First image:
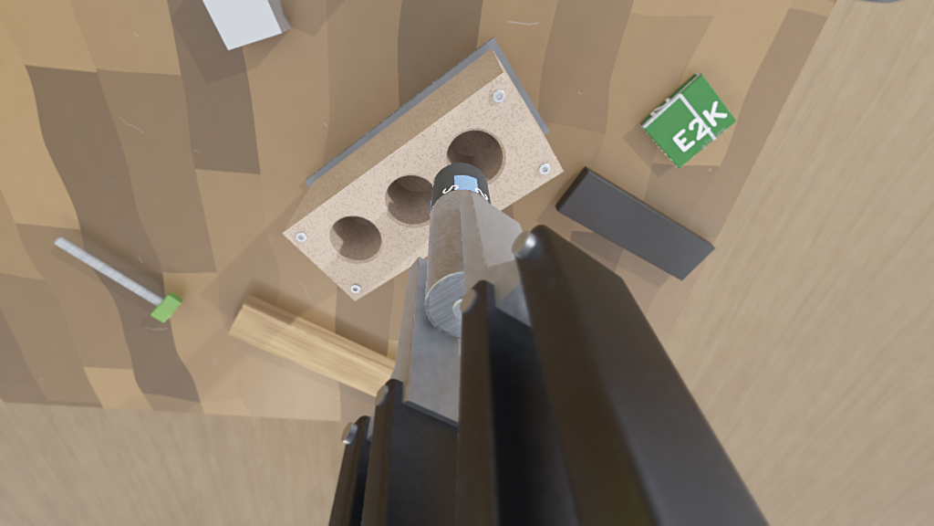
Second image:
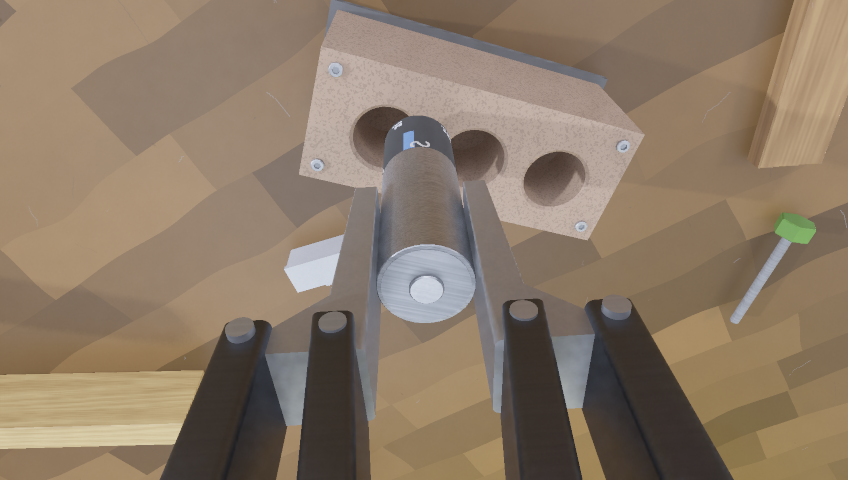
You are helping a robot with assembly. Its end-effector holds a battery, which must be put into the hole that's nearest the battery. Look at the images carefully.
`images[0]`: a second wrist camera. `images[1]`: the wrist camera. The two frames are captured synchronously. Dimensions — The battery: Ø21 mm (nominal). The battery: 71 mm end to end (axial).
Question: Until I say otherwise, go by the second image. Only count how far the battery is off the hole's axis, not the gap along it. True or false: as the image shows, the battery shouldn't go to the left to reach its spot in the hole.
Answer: False
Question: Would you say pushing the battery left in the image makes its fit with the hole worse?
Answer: No
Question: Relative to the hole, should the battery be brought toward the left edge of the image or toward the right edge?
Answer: It should be brought toward the left edge.
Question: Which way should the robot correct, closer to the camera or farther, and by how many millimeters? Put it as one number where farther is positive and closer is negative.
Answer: +1.1 mm
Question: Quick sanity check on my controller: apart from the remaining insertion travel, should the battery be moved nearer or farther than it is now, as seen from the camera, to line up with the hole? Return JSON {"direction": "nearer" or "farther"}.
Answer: {"direction": "farther"}
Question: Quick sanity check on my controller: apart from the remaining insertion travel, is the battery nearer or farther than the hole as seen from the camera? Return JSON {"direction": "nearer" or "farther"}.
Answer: {"direction": "nearer"}
